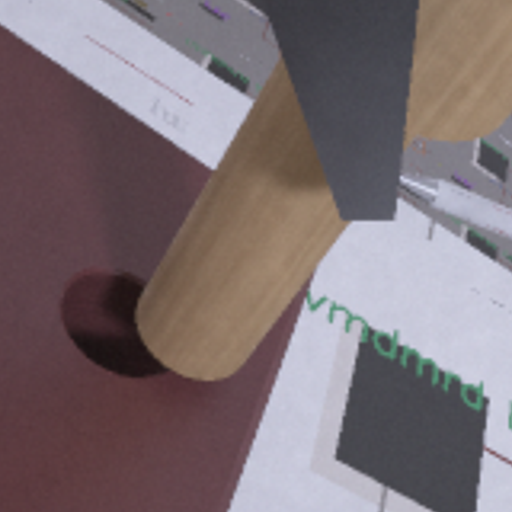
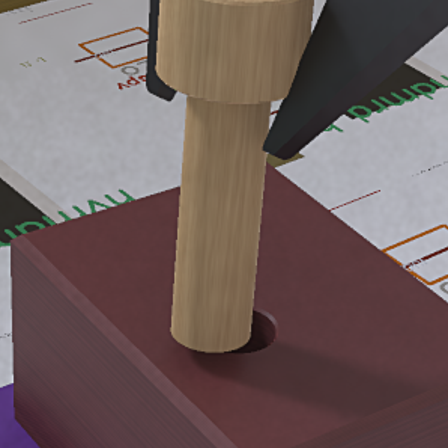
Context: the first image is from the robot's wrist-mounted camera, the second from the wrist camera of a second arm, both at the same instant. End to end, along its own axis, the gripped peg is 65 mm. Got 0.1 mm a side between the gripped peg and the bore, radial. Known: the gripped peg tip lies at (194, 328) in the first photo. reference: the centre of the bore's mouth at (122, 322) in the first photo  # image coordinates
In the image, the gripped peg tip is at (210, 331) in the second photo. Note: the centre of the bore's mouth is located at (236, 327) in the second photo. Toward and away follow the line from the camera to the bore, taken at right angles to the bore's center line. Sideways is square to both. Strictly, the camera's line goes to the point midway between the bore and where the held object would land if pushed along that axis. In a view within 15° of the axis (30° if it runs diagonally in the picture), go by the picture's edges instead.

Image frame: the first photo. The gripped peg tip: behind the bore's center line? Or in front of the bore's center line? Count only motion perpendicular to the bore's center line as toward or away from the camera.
behind
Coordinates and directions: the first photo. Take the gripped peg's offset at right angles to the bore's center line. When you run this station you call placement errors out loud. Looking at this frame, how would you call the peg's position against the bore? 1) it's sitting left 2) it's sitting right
2
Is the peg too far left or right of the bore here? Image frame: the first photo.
right
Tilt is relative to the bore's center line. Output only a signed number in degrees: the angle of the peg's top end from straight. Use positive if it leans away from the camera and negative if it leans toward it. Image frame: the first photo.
-4
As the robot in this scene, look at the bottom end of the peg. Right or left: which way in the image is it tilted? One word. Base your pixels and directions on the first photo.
right
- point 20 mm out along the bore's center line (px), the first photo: (201, 216)
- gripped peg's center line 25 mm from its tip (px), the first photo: (283, 194)
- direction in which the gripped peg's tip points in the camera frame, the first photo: [-0.50, 0.41, 0.76]
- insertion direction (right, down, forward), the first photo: [-0.58, 0.42, 0.70]
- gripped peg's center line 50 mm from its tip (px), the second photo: (232, 62)
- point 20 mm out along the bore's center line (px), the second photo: (242, 232)
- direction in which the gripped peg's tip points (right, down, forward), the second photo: [-0.08, 0.90, 0.42]
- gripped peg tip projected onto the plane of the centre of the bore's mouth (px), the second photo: (209, 346)
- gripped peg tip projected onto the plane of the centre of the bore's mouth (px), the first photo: (182, 342)
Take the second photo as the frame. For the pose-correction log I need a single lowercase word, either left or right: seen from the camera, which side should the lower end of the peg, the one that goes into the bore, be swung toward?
right
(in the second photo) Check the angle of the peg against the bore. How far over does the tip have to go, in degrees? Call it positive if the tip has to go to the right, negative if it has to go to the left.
+2°
